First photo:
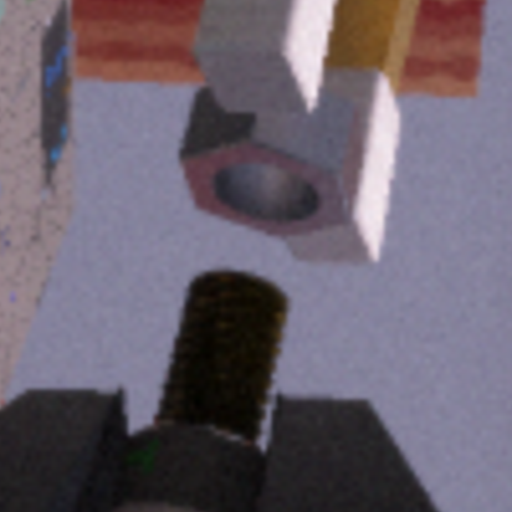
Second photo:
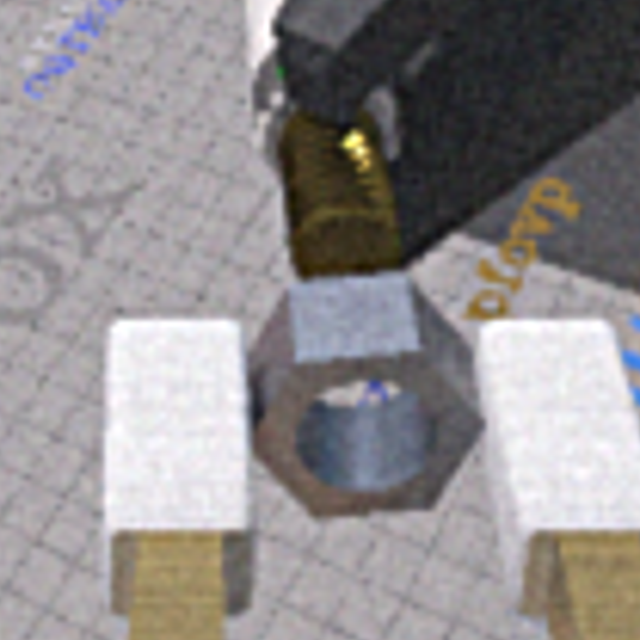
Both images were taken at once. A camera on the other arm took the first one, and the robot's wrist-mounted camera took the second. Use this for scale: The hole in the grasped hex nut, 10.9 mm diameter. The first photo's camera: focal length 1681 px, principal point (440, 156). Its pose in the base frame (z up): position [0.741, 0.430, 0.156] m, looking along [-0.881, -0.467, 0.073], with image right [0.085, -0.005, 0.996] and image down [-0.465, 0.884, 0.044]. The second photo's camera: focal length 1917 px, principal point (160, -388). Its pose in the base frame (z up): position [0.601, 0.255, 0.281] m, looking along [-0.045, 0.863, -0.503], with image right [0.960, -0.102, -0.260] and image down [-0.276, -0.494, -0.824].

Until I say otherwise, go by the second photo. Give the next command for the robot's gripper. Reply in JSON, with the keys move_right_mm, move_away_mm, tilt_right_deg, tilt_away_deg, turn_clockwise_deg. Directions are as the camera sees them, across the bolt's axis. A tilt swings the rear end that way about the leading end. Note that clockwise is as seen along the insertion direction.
{"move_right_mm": 0.3, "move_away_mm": 0.1, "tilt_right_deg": 0, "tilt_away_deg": 0, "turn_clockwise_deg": 0}
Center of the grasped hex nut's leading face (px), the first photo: (265, 193)
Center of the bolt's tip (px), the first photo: (240, 292)
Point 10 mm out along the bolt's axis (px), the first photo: (262, 202)
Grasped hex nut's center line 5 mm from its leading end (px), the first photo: (275, 150)
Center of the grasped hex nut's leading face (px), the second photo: (354, 354)
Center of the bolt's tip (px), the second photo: (345, 256)
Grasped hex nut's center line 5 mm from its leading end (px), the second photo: (361, 401)
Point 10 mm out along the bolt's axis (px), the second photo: (357, 342)
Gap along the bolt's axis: 11.2 mm
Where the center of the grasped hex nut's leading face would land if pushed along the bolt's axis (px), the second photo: (341, 256)
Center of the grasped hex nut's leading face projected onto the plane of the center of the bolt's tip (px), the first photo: (241, 294)
